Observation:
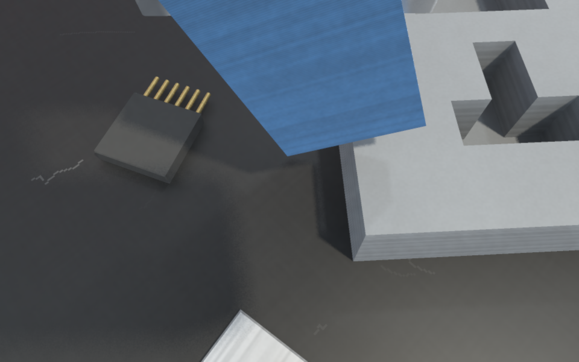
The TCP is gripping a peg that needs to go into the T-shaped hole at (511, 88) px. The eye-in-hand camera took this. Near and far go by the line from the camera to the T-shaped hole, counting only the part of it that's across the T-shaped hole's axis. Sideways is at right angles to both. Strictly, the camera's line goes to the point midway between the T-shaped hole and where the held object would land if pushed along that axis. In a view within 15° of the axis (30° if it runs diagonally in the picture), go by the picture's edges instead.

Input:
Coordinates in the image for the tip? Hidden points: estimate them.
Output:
(348, 88)
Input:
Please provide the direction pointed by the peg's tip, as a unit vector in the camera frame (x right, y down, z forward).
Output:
[0.38, 0.42, 0.82]
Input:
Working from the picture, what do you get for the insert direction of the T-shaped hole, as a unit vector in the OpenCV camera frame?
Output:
[0.00, 0.45, 0.89]
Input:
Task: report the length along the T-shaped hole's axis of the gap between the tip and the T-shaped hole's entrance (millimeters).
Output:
8.7
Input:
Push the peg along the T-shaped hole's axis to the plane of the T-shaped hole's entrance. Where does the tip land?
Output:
(344, 112)
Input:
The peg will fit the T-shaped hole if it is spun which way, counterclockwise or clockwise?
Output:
counterclockwise
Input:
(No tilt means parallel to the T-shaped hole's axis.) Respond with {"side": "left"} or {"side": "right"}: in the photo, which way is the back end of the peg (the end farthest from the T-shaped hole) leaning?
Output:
{"side": "left"}
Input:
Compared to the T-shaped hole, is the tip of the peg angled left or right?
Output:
Right.
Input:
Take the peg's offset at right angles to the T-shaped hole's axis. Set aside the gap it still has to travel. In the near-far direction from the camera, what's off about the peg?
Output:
It's too near the camera.
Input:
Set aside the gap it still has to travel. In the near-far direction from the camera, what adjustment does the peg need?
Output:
Move it farther from the camera.
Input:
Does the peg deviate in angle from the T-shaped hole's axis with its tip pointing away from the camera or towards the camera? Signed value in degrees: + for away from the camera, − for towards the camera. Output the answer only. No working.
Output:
11
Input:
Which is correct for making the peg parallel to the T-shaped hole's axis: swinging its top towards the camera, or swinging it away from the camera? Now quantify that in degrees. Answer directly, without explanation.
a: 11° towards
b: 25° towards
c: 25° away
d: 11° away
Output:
d
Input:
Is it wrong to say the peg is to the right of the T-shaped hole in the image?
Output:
Yes
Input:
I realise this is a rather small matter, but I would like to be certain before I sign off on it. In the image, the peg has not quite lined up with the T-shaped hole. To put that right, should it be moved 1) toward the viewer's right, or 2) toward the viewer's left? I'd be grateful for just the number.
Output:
1
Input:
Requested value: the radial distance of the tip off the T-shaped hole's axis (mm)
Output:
42.6
